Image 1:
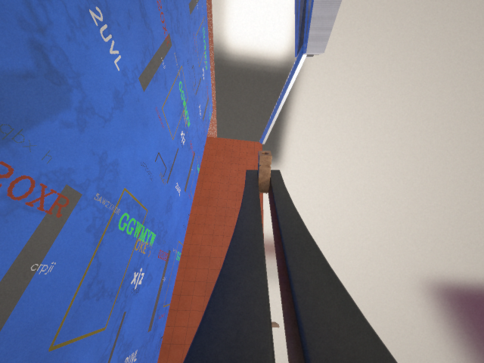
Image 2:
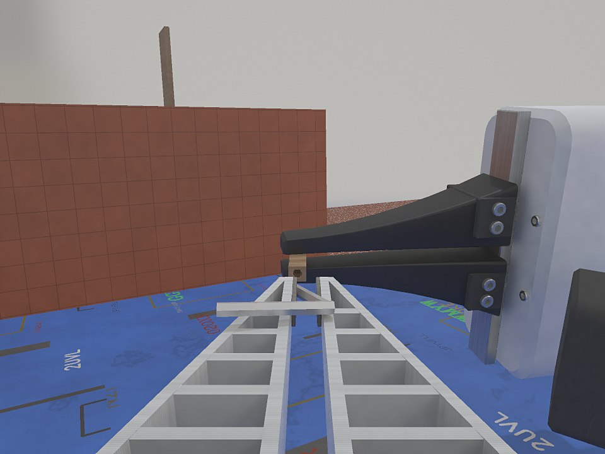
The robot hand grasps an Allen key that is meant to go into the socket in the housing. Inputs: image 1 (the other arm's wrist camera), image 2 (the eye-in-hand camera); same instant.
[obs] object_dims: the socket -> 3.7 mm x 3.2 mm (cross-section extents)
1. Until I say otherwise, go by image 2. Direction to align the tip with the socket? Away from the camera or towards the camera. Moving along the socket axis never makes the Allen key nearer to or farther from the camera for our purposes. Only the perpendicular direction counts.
towards
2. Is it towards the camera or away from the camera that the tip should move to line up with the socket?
towards
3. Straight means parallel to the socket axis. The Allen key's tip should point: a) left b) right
b
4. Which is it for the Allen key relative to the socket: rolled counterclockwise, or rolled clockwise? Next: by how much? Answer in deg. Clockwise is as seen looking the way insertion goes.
Unclear from this view: somewhere between 8° clockwise and 22° counterclockwise. A closer look or another angle would help.
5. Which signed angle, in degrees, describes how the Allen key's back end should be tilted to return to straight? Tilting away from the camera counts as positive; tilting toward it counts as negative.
+20°
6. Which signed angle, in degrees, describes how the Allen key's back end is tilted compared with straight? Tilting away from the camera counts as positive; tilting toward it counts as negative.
-20°
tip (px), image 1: [261, 142]
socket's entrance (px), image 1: [265, 153]
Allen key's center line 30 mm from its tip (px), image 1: [288, 84]
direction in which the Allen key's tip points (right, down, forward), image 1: [-0.32, 0.68, 0.66]
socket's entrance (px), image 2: [297, 273]
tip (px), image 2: [280, 280]
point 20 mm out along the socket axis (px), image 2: [296, 296]
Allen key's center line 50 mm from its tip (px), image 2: [307, 296]
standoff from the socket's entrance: 3 mm
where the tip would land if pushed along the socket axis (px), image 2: [281, 276]
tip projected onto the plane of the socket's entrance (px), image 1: [261, 148]
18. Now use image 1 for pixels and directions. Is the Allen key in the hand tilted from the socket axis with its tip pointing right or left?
left
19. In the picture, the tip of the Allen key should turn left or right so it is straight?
right
